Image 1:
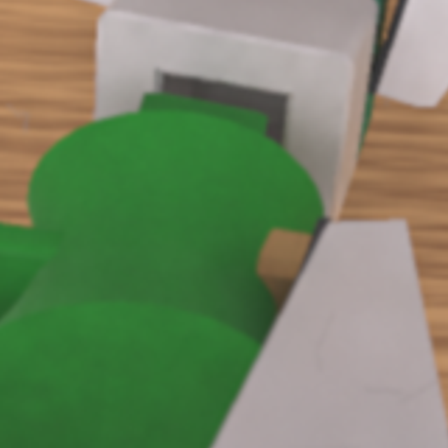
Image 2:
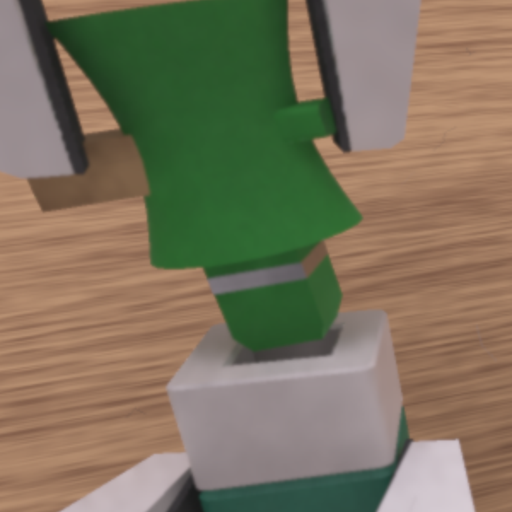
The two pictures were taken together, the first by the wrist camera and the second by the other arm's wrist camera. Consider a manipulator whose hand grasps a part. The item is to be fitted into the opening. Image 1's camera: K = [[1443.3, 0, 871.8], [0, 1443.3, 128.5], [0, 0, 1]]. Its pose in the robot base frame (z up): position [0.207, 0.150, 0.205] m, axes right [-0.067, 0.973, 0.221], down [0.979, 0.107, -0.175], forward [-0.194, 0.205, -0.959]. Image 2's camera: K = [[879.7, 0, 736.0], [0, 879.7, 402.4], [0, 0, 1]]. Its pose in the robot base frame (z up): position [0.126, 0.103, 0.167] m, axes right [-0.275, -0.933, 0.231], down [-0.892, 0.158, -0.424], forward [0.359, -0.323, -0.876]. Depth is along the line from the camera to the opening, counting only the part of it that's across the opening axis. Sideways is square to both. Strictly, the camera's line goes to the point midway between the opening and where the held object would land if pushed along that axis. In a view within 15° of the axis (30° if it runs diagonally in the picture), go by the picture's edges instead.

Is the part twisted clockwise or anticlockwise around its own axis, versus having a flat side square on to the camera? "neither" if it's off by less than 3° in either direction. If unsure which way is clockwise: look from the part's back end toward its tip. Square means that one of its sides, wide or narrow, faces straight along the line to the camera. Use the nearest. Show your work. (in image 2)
Across its tip, its midline runs from [263, 339] to [330, 327]
Square to the camera, that would run from [262, 343] to [330, 323]
So it's rolled about 20° clockwise
Answer: Clockwise
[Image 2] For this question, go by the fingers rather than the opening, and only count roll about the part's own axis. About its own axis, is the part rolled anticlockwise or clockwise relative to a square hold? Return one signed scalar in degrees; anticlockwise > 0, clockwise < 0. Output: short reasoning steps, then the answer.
Across its tip, its midline runs from [263, 339] to [330, 327]
Square in the fingers, that would run from [262, 343] to [330, 323]
So it's rolled about 20° clockwise
Answer: -20
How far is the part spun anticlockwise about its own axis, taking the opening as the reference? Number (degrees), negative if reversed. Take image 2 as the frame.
-6
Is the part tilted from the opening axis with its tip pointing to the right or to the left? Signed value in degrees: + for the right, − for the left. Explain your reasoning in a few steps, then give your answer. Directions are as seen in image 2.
Tip at [297, 333]
30 mm back along its center line: [196, 74]
If it were straight, that would be at [235, 70]
The difference has a component of 39.9 px to the left
At about 10.62 px/mm, that's 39.9 / 10.62 = 3.8 mm
Its back end leans asin(3.8 / 30) = 7° that way, so its tip points to the right
Answer: +7
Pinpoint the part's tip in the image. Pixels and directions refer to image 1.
[200, 137]
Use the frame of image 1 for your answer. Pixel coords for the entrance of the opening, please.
[220, 136]
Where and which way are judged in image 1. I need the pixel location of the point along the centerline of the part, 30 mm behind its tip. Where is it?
[146, 353]
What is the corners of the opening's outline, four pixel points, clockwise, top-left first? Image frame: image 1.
[160, 74], [287, 97], [276, 193], [154, 173]
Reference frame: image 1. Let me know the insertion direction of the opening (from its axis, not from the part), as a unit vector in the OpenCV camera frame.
[-0.12, -0.51, 0.85]
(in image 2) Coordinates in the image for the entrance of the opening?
[286, 343]
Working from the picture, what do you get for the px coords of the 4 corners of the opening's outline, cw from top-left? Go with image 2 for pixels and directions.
[247, 333], [339, 324], [328, 354], [228, 364]
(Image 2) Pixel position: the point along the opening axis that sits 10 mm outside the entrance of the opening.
[267, 263]
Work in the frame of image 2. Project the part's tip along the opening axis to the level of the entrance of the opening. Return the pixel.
[299, 343]
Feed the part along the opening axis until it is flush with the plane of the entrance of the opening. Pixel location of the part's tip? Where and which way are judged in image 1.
[203, 130]
